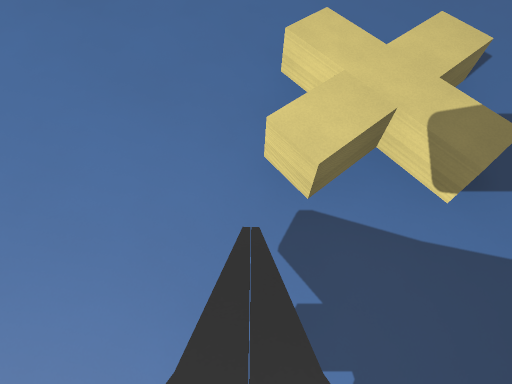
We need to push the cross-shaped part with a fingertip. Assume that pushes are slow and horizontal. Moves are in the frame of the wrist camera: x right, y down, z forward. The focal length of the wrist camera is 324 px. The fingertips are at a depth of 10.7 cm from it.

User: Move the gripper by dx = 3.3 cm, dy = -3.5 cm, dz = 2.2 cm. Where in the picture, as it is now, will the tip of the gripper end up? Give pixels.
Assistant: (334, 147)

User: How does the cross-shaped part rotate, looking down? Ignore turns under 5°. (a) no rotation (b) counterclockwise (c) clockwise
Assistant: a
